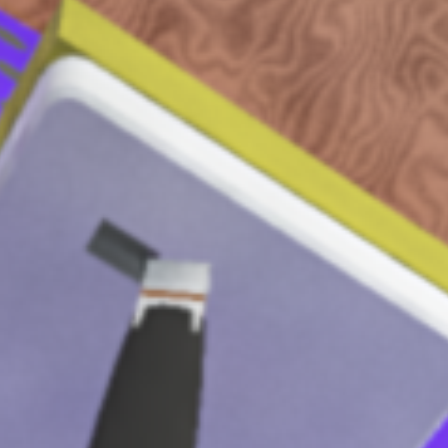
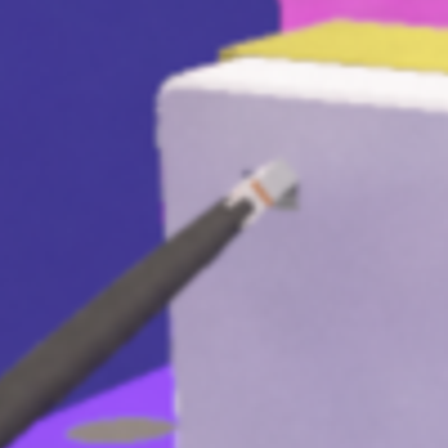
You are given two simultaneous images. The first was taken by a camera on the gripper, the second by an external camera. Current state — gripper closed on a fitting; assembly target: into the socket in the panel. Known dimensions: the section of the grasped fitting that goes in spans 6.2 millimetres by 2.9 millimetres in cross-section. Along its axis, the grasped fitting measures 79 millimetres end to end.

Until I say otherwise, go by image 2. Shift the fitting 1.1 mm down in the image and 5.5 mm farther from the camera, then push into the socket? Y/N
No. Swing the fitting's rear end 17° up in the image and 4° closer to the camera, pivoting on its leading end. Roll it 30° clockwise, as seen from its rear end. Then make that move, and guide it straight in.
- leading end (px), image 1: [178, 273]
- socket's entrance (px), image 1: [122, 251]
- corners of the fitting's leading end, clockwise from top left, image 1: [148, 258], [210, 262], [208, 288], [147, 282]
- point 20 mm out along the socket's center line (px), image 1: [121, 325]
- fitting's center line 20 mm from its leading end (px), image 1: [151, 404]
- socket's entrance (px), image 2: [270, 191]
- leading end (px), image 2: [273, 178]
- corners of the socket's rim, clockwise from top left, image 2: [242, 170], [297, 176], [299, 211], [244, 205]
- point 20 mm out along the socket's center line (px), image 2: [148, 228]
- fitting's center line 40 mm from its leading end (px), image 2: [46, 376]
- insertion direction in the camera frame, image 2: [0.46, -0.20, 0.87]
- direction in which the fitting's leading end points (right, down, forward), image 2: [0.41, -0.49, 0.77]
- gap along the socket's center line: 5.8 mm
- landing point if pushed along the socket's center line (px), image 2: [308, 168]
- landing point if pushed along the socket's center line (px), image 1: [177, 253]

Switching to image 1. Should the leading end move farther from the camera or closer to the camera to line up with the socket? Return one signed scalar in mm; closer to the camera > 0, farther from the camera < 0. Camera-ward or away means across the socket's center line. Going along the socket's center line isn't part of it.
0.5

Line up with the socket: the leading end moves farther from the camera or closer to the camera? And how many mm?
closer, 0.5 mm

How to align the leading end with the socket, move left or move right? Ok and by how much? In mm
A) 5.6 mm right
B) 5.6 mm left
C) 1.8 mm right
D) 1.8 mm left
B

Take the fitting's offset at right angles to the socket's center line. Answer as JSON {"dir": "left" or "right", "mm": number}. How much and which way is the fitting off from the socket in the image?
{"dir": "right", "mm": 5.6}
